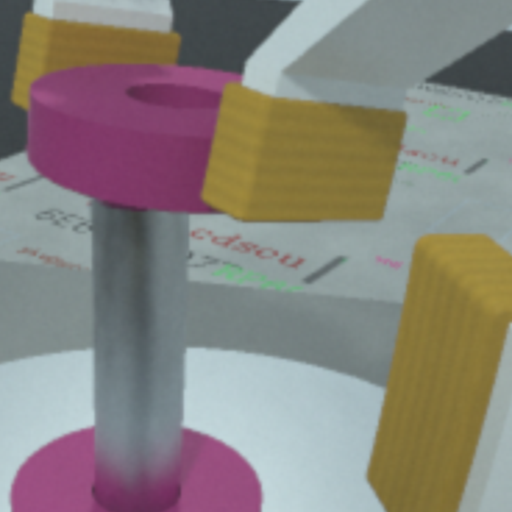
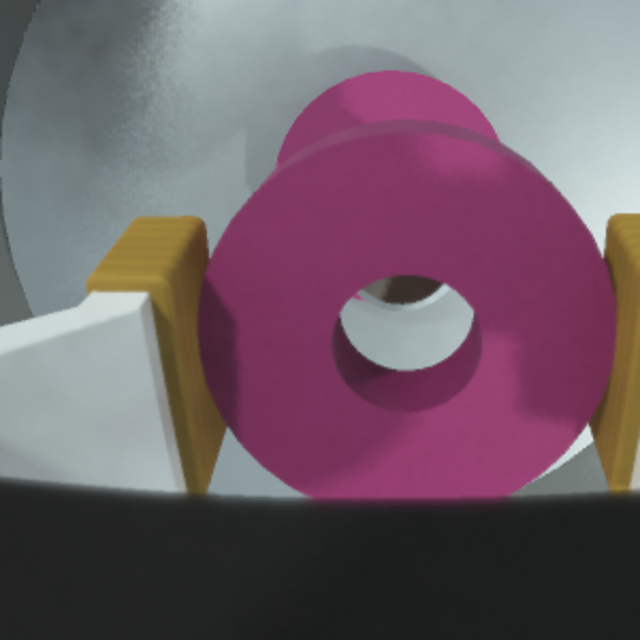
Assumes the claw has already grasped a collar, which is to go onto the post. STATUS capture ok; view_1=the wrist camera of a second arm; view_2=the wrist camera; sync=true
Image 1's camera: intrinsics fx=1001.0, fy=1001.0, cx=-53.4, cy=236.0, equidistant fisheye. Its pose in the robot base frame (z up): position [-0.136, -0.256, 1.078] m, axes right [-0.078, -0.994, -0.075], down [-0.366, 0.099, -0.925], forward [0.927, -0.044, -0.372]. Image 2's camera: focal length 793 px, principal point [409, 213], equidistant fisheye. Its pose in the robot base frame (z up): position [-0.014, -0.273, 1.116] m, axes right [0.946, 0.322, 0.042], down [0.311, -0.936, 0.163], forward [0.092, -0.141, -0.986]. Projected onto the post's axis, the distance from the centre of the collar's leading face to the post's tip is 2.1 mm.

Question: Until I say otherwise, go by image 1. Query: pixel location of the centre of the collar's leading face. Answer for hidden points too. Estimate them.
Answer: [171, 163]

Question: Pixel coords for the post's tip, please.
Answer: [139, 185]

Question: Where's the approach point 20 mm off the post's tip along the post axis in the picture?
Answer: [137, 47]

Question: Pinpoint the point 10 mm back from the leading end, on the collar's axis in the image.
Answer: [177, 96]

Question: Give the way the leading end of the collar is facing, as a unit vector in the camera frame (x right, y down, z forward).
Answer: [-0.01, 0.93, 0.37]

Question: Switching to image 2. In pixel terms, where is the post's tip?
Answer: [401, 253]

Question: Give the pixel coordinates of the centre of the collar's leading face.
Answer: [406, 309]

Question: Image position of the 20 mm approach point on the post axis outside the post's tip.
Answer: [409, 302]

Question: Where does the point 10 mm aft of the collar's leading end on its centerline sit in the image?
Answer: [407, 345]

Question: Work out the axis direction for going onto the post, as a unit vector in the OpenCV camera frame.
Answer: [-0.04, -0.16, 0.99]

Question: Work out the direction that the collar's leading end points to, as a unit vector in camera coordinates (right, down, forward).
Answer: [-0.01, -0.24, 0.97]

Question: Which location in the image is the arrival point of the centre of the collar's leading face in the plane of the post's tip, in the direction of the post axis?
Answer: [406, 304]

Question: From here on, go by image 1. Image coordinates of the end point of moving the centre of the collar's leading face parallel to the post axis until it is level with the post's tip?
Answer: [171, 177]

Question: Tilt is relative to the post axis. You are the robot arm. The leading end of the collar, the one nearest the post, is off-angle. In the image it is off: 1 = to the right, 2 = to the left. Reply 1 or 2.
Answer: 2

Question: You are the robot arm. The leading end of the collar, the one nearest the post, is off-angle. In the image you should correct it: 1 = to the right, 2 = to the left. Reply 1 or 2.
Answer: 1

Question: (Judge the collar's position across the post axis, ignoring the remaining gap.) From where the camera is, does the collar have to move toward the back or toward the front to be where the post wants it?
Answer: front

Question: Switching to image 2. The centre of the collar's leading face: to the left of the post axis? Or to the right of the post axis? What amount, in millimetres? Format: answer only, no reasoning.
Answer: right, 1 mm

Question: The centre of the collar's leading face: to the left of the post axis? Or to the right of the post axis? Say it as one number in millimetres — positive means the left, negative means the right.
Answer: -1
